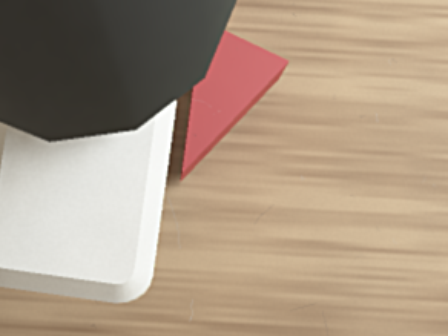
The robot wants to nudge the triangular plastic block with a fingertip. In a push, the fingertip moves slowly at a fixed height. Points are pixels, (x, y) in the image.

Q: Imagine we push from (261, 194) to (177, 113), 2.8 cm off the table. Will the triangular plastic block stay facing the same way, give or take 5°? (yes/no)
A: no
